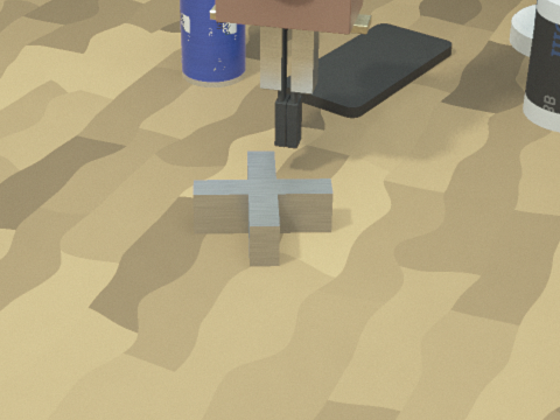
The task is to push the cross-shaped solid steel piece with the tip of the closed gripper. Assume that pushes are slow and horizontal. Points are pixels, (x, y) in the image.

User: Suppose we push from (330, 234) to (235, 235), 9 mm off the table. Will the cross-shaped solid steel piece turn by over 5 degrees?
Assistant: Yes.
